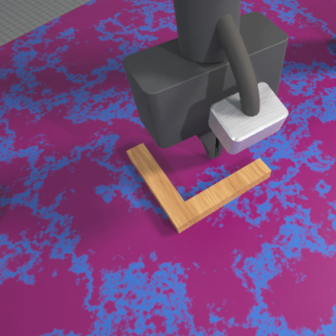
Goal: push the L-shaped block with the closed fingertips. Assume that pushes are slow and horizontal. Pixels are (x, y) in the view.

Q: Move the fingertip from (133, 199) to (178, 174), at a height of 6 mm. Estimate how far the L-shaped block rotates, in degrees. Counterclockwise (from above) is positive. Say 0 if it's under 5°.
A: -15
